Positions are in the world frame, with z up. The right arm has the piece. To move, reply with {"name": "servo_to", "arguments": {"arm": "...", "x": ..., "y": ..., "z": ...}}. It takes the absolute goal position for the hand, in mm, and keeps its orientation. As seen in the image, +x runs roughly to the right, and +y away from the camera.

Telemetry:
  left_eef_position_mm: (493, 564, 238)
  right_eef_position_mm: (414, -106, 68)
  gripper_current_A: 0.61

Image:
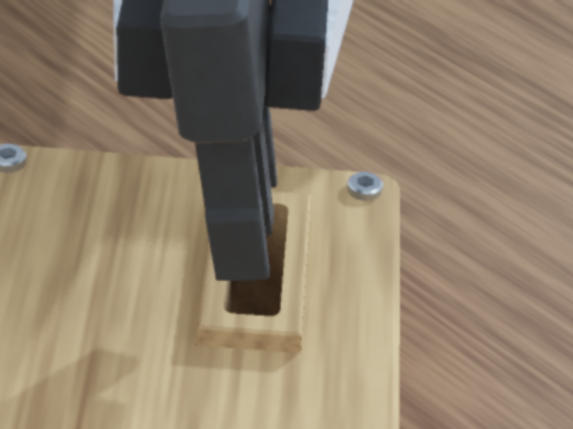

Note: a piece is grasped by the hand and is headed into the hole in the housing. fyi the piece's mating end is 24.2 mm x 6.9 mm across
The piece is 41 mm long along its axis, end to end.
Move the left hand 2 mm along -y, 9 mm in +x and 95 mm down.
{"name": "servo_to", "arguments": {"arm": "left", "x": 502, "y": 562, "z": 143}}

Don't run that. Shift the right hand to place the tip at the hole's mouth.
{"name": "servo_to", "arguments": {"arm": "right", "x": 416, "y": -98, "z": 56}}
